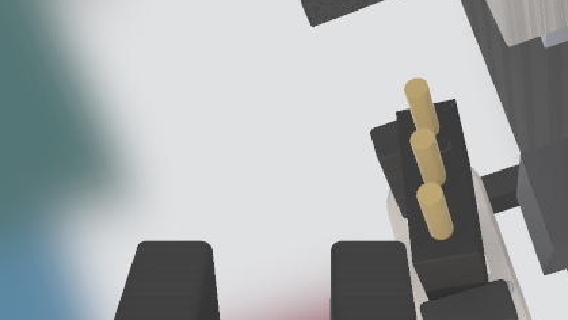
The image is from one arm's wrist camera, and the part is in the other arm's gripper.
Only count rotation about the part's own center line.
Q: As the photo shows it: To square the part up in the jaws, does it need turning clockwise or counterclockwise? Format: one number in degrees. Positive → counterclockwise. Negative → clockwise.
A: 9

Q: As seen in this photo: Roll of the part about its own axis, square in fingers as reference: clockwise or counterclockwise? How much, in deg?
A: Clockwise, 9°

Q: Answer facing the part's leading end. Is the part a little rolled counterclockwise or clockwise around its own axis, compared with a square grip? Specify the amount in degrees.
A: Clockwise, 9°
